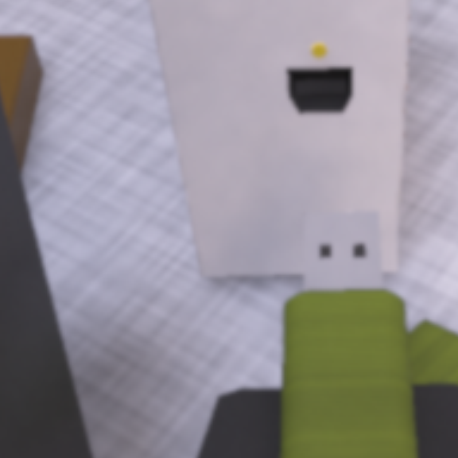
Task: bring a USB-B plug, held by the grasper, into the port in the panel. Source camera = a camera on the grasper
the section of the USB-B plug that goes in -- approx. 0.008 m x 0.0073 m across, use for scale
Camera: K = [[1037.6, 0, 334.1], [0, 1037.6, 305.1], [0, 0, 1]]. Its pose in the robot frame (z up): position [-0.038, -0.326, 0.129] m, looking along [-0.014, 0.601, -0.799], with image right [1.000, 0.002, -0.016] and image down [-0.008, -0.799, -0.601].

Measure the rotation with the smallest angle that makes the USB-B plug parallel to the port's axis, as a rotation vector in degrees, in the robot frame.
[0, 0, 0]

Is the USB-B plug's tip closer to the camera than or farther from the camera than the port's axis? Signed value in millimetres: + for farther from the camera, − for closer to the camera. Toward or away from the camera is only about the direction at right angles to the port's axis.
-2

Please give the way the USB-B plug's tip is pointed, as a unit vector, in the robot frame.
[-0.02, 1.00, 0.00]

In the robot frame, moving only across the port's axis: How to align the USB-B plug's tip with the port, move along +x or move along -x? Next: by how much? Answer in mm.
-x, 2 mm

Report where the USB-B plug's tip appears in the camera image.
(341, 232)

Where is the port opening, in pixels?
(320, 91)

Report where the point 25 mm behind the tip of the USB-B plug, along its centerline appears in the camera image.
(347, 430)

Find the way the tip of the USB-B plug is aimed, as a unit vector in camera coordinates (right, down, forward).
[-0.02, -0.80, 0.60]

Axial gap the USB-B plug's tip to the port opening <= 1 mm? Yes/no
no

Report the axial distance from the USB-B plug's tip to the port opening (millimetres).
26 mm

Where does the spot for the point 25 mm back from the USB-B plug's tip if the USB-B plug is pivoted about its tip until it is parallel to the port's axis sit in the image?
(347, 430)

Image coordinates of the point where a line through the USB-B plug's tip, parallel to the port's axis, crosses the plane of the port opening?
(336, 76)
